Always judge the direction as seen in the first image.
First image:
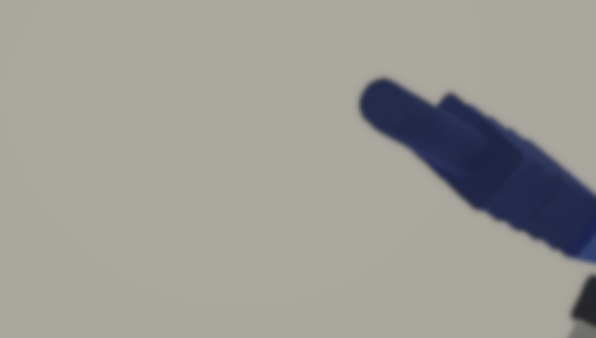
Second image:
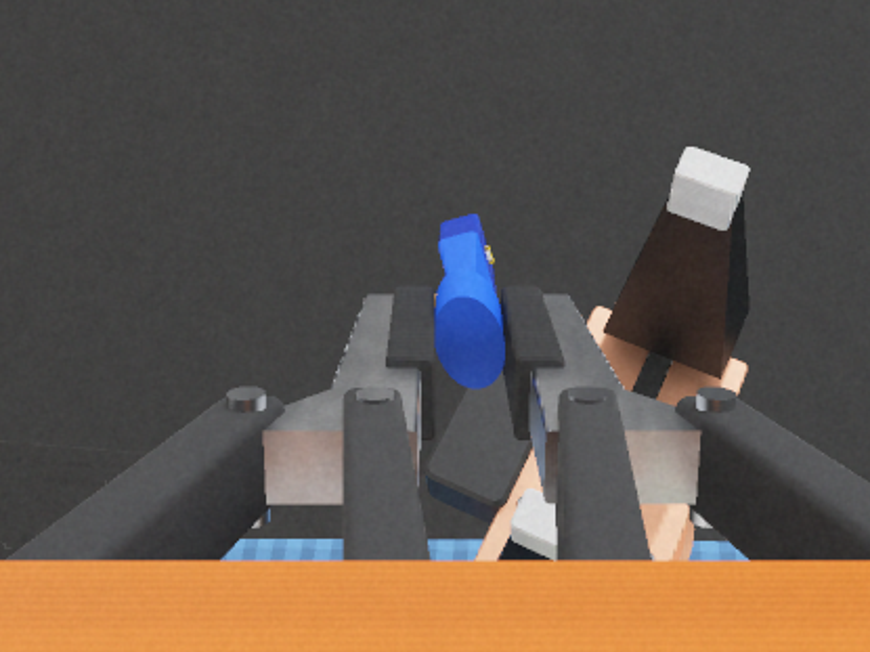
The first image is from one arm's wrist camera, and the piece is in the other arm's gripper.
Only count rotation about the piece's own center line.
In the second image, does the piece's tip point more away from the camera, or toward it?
Away

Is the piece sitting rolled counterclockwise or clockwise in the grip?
Clockwise
